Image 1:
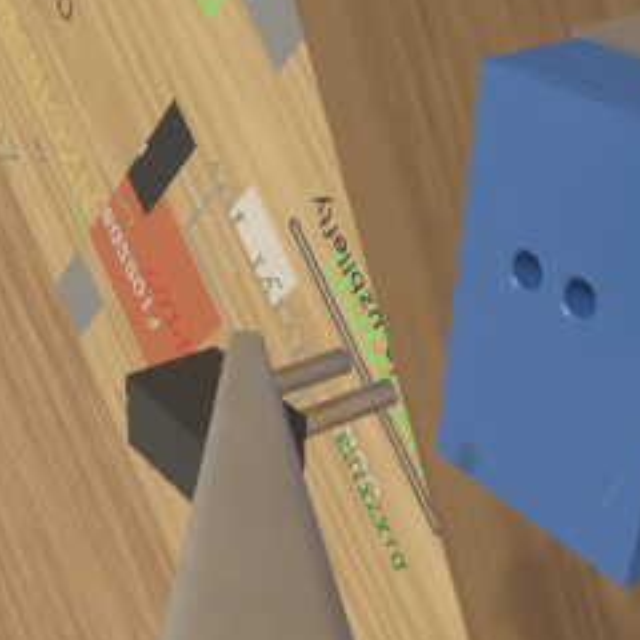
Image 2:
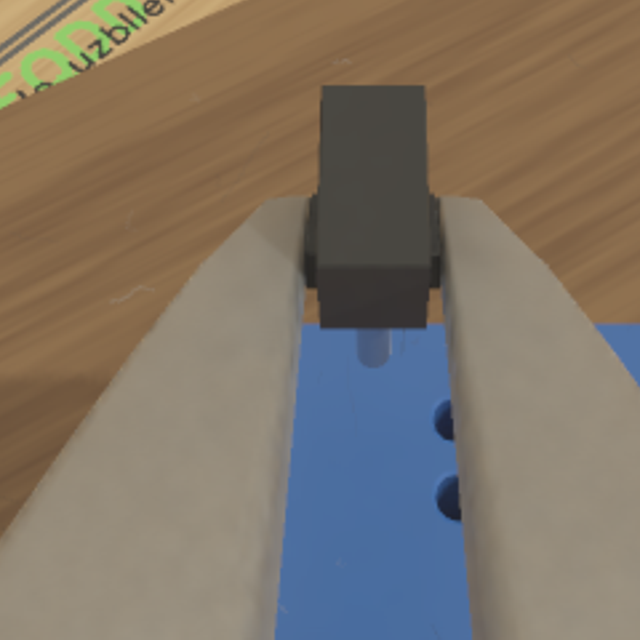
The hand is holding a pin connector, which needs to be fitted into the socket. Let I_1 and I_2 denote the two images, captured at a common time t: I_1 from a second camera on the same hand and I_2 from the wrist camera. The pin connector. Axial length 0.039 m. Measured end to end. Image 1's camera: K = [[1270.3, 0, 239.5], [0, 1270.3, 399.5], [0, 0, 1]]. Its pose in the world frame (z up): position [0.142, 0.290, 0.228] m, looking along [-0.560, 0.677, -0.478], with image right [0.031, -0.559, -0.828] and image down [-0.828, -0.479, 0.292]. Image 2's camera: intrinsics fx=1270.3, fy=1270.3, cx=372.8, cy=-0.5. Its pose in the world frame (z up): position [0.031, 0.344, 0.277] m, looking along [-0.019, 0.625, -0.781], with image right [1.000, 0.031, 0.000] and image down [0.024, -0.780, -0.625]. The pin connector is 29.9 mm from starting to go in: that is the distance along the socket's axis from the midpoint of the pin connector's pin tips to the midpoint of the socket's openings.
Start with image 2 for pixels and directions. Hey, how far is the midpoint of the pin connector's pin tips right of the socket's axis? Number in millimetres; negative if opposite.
-14
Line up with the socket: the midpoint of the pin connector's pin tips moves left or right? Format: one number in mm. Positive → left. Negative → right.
-14
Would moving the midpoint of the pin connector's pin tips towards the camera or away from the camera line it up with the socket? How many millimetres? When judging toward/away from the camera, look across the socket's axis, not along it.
towards, 9 mm
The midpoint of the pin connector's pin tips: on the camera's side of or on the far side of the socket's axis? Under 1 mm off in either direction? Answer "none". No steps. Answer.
far side
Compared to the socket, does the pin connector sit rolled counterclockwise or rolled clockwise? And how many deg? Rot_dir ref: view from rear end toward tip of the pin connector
0.0°
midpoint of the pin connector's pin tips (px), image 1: [365, 375]
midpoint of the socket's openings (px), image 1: [550, 285]
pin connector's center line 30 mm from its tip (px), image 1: [213, 430]
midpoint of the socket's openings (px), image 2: [456, 456]
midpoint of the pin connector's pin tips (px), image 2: [373, 311]
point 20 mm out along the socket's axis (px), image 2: [463, 408]
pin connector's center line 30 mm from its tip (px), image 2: [373, 206]
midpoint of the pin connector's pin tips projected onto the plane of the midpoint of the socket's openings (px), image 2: [373, 392]
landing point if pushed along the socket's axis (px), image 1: [497, 328]
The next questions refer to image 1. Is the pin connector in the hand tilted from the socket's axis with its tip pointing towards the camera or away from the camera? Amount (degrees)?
0.0°
